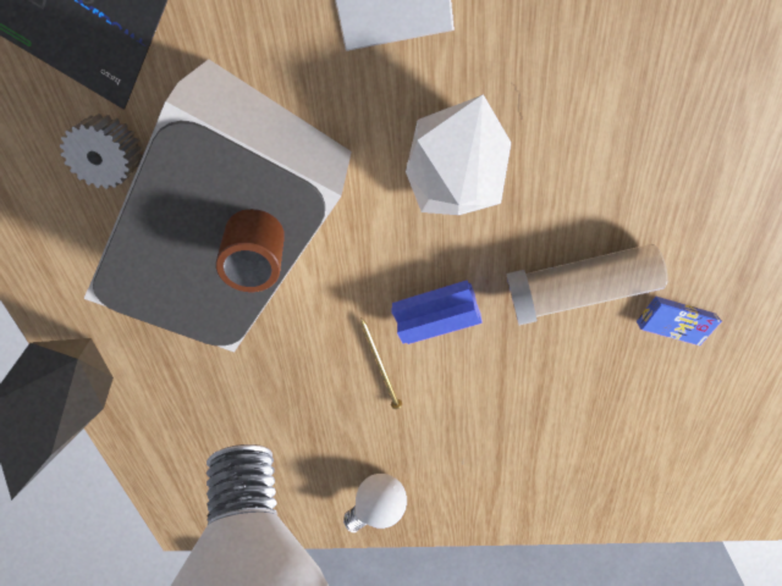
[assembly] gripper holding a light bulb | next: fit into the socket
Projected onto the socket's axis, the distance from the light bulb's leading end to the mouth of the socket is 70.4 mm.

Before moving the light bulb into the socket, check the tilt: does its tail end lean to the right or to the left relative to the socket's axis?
Right

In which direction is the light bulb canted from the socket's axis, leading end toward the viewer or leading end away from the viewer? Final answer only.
Toward

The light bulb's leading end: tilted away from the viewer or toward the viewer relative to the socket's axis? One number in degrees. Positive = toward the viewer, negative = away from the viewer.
10

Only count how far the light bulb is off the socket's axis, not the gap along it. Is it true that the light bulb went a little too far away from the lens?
No

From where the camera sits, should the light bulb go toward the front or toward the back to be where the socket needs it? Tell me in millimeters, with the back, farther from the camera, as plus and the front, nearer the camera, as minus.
+5.1 mm

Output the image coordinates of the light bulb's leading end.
(240, 456)

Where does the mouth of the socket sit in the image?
(247, 269)

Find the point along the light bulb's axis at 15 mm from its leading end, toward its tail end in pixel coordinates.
(242, 529)

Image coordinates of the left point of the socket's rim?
(223, 264)

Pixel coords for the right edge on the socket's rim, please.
(271, 273)

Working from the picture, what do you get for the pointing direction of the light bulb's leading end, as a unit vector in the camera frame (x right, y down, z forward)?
[-0.20, -0.79, 0.58]

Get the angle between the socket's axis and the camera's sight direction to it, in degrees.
39

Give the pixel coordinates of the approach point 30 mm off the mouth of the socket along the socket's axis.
(234, 335)

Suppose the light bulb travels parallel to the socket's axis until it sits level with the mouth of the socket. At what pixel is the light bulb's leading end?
(270, 260)
